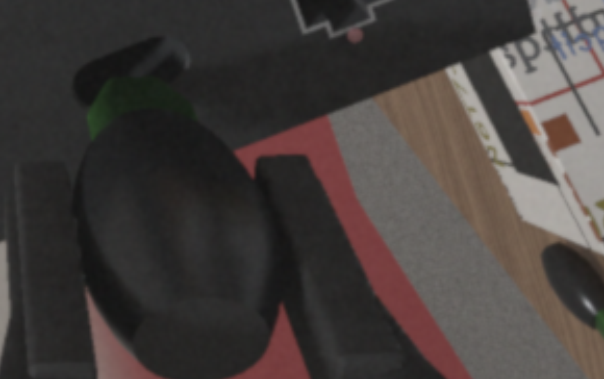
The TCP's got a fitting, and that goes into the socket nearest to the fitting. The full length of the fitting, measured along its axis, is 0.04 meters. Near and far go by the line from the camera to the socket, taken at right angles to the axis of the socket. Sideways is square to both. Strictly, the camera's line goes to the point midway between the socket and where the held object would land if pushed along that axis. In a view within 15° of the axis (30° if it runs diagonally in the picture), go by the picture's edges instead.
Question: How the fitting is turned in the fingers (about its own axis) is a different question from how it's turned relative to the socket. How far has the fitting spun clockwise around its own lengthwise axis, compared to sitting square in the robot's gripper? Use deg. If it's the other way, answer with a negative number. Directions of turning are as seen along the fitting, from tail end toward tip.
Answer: 0
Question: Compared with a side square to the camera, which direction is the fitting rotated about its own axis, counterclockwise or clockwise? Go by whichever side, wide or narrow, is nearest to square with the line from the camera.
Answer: clockwise
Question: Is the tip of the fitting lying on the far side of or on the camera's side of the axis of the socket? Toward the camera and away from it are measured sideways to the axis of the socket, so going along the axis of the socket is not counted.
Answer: far side
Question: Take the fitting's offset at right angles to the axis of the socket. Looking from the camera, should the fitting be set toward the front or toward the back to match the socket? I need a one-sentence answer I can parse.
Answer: It should be set toward the front.
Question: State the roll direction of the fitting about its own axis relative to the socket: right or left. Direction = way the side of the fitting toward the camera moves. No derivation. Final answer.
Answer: right
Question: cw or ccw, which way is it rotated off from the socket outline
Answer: cw
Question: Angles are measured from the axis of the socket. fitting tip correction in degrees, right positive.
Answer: -4
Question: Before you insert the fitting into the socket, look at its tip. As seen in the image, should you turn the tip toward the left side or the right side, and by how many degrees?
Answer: The left side, 4 degrees
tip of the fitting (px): x=133, y=87
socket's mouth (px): x=130, y=74
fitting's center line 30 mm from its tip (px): x=180, y=263
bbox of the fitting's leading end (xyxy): [104, 76, 162, 98]
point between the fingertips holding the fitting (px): x=159, y=190
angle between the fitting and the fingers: 0 deg
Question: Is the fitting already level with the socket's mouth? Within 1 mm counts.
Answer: yes
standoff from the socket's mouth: 0.4 mm
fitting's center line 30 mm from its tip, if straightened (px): x=199, y=258
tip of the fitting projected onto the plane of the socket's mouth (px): x=132, y=85
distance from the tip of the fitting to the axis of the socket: 1.8 mm
